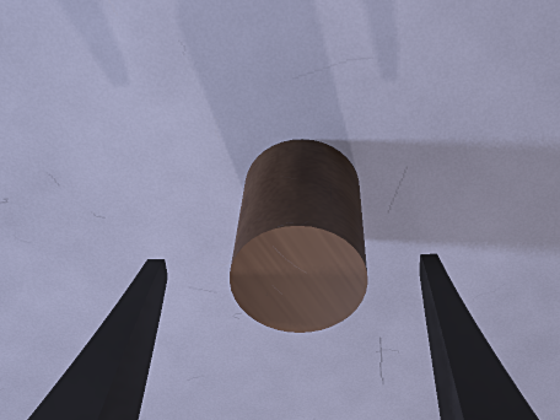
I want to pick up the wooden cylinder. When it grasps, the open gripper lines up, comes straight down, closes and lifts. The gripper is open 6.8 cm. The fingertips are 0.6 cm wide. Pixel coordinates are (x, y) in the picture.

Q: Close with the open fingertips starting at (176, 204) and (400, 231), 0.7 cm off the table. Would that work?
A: Yes
